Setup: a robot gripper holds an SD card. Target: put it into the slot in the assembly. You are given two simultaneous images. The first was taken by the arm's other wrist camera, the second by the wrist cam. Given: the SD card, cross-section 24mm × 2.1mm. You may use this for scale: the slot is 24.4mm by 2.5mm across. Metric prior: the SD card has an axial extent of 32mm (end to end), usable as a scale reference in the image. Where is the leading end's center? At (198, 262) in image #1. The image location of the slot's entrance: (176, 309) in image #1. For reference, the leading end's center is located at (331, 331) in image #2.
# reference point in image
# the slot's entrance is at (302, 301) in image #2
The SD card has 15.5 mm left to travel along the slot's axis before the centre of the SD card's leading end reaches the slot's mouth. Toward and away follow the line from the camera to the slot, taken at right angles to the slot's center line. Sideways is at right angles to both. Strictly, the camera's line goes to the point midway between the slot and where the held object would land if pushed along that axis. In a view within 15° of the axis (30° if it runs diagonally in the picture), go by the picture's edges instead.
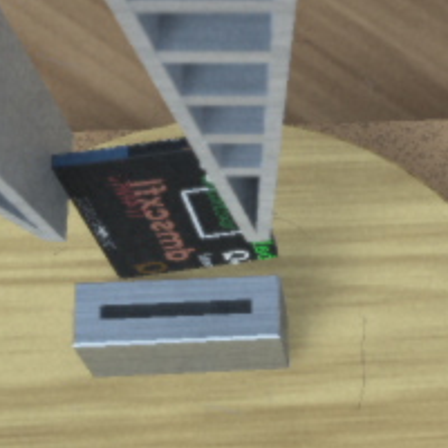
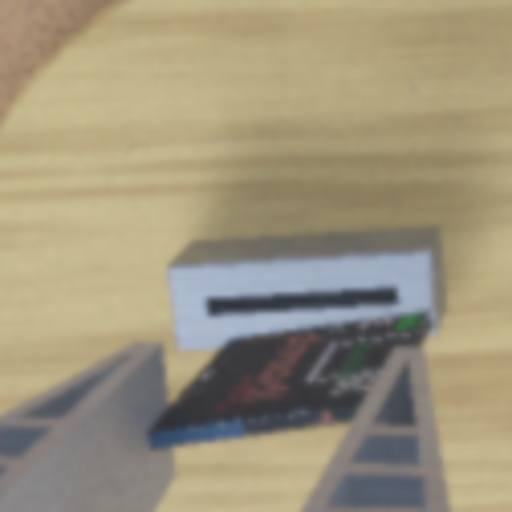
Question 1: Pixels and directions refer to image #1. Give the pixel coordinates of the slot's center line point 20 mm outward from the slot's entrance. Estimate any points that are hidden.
(150, 252)
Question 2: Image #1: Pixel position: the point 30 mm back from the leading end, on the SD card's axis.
(149, 156)
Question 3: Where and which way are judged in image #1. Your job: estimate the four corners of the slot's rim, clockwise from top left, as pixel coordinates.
(100, 305), (251, 298), (252, 313), (99, 319)
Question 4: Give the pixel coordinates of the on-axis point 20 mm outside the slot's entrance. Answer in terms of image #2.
(271, 348)
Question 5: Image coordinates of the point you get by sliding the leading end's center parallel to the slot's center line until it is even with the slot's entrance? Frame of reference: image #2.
(351, 296)
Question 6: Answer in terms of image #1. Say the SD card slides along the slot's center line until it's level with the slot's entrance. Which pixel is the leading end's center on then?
(215, 305)
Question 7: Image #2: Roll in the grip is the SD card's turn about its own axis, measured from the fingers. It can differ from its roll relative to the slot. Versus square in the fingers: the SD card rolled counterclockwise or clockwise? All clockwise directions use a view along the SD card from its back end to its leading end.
Counterclockwise
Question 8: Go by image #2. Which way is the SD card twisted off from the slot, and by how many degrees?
Counterclockwise, 5°
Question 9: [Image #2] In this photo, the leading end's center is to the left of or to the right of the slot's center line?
Right
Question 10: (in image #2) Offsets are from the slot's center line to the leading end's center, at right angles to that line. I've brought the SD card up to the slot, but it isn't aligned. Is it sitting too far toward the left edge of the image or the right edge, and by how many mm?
The right edge, 6.3 mm
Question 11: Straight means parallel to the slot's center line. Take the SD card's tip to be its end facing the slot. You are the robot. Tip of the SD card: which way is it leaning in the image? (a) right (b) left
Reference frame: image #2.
a
